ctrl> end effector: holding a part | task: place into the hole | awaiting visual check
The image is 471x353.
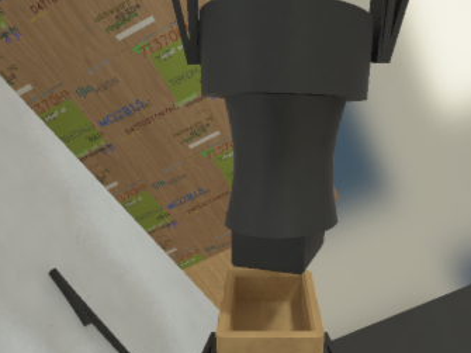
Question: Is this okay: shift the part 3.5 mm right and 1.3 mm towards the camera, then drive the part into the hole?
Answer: Not yet. That move goes the wrong way. Swing the part's back end 8 degrees towards the camera, pivoting on its tip. Turn it 18 degrees counterclockwise, as seen from its back end. Shift the part 3.5 mm left and 1.3 mm towards the camera. Then push it straight in.
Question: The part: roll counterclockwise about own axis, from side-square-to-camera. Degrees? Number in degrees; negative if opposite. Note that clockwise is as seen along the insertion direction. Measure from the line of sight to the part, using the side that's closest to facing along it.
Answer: -15
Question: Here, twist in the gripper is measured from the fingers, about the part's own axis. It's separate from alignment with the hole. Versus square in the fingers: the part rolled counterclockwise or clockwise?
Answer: clockwise
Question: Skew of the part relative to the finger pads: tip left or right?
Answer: left
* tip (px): (281, 255)
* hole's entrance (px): (269, 298)
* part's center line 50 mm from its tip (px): (287, 77)
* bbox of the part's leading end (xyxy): [233, 240, 321, 275]
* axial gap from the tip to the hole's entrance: 14.1 mm
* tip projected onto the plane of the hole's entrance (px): (280, 296)
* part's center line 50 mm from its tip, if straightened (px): (284, 76)
